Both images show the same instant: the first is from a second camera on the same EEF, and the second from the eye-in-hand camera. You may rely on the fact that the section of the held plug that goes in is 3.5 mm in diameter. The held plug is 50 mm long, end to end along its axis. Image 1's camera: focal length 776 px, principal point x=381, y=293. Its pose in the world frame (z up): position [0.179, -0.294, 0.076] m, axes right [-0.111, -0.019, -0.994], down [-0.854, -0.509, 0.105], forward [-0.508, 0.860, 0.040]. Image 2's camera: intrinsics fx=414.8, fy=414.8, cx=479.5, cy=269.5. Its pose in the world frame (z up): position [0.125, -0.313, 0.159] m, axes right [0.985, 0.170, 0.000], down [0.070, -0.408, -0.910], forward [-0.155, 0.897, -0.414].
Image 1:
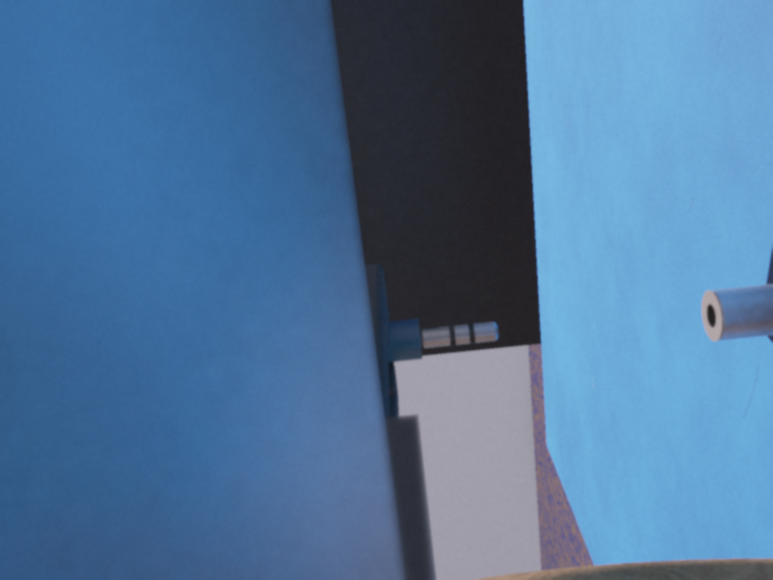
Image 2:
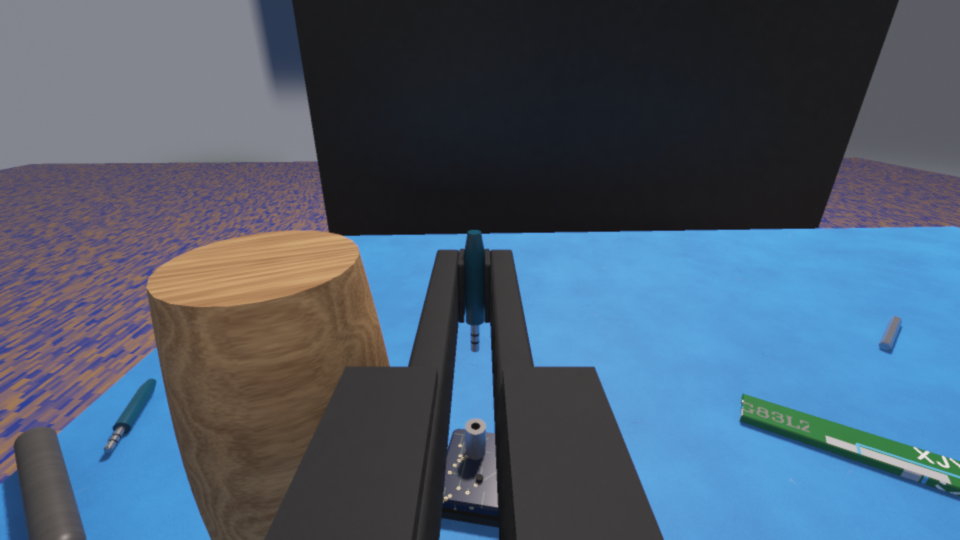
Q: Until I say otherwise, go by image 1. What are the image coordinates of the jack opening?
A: x=711, y=315

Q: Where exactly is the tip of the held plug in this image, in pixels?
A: x=497, y=330

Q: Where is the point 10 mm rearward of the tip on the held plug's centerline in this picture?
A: x=442, y=336

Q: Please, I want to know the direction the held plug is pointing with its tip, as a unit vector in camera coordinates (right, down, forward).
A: [0.99, -0.11, -0.04]

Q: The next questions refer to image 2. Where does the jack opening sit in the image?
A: x=475, y=426

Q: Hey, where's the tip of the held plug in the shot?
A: x=475, y=350

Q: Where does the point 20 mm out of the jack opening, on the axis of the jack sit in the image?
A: x=475, y=389

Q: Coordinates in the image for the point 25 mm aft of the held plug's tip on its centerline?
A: x=474, y=295

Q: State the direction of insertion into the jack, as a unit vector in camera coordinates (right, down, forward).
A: [0.00, 0.91, 0.41]

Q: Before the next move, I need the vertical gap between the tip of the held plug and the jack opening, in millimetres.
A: 37.1 mm

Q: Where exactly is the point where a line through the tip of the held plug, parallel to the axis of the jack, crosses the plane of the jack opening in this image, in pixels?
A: x=475, y=420

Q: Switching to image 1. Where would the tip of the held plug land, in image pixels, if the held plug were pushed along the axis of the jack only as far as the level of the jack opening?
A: x=704, y=309

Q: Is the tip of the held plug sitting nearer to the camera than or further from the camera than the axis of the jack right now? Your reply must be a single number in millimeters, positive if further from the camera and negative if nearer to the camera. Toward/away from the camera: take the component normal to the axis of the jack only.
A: 2.9

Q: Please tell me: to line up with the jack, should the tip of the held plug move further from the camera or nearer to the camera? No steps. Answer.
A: Nearer
